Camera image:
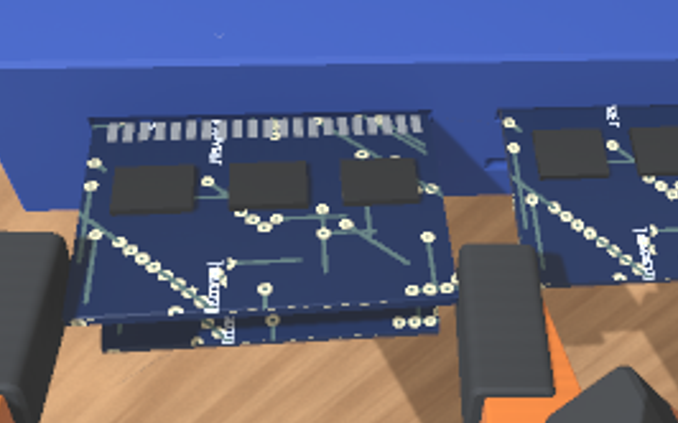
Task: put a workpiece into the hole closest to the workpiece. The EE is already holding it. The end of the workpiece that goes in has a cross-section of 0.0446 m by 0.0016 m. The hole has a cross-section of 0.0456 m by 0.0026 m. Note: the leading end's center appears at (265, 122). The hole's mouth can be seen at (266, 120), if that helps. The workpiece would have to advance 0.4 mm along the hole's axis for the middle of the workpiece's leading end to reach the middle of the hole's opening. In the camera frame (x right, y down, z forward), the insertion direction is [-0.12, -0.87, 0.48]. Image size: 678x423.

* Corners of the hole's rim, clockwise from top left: (89, 118), (432, 110), (431, 122), (93, 130)
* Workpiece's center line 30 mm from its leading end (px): (267, 289)
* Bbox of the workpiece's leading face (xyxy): [96, 113, 426, 131]
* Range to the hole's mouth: 14.6 cm
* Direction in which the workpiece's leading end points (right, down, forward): [-0.15, -0.73, 0.67]
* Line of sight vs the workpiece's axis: 40 degrees
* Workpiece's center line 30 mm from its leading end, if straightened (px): (269, 320)
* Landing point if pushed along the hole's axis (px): (265, 120)
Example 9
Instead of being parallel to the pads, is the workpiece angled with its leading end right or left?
Left
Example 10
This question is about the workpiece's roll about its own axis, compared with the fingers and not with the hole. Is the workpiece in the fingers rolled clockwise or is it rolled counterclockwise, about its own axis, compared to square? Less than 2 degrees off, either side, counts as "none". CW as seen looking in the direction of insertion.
none
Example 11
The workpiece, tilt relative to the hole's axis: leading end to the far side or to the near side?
Far side
